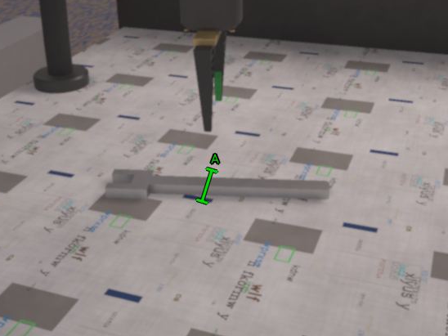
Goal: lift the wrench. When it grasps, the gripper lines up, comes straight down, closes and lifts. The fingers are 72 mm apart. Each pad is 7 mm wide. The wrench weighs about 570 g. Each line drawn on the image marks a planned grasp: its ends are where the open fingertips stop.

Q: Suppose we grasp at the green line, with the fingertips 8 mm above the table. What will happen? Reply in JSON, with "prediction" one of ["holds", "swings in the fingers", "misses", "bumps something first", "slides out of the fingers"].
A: {"prediction": "holds"}
